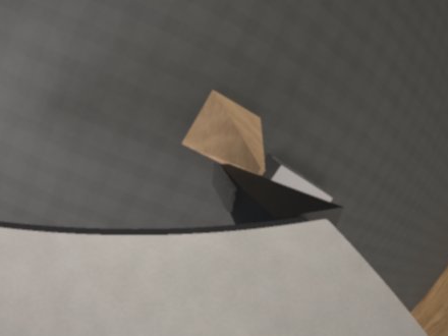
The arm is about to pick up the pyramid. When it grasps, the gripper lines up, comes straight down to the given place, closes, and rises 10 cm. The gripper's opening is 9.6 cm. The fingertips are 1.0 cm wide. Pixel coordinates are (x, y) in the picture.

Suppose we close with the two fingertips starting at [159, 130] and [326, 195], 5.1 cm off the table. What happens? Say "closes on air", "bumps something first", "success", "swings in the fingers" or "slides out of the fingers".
success
